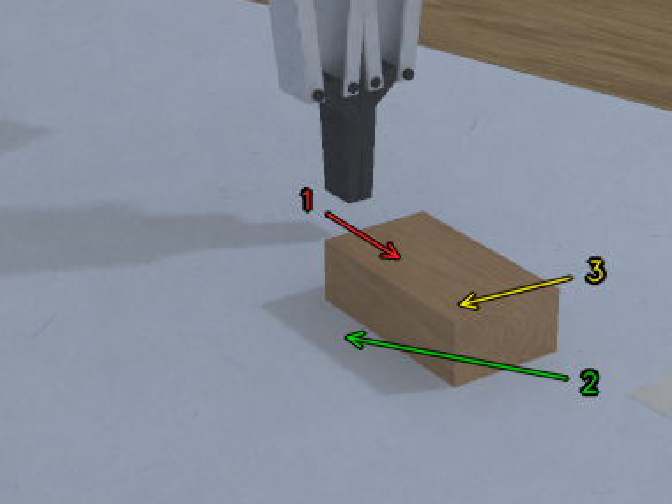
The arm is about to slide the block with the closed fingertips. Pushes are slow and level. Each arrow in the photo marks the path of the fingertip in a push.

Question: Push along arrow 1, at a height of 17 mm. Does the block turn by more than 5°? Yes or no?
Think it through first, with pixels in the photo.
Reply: The push goes from [327, 214] to [397, 257].
In the photo, it goes mostly right.
The center of mass is at [438, 294]. Projected to the push's height, it's at [438, 281].
The push's line passes through the center of mass.
Pushing right, through the center of mass, slides it with almost no turn.
Answer: No
